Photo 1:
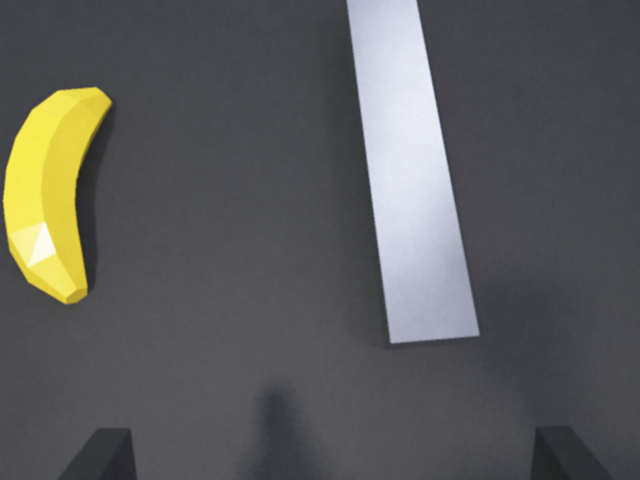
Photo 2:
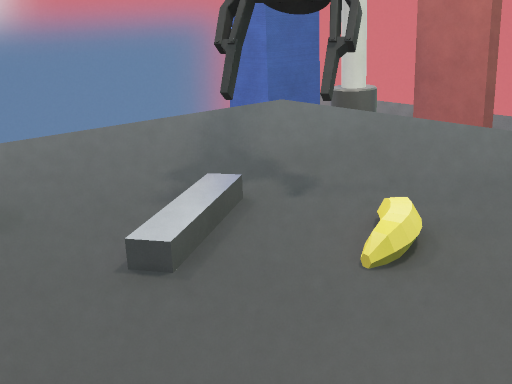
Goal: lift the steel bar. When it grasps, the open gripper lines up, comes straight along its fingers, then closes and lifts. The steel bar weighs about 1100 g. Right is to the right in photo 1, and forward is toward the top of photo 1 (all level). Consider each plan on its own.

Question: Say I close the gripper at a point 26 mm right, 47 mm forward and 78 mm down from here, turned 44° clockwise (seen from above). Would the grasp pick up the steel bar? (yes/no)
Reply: no

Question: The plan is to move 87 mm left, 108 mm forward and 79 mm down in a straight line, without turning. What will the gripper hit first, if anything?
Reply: The banana

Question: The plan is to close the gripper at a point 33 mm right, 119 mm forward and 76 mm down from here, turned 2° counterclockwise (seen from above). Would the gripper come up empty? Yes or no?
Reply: No
